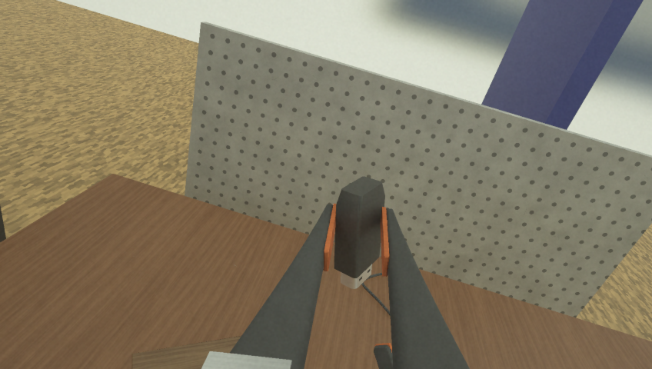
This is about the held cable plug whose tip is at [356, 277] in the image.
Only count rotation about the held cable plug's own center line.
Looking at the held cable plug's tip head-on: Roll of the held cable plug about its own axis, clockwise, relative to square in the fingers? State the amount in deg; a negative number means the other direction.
-31

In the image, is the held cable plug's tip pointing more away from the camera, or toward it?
Away

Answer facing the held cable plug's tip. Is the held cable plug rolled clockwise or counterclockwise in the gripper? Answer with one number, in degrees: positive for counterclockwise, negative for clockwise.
+31

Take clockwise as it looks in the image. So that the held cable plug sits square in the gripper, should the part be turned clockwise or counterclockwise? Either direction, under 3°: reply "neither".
Counterclockwise
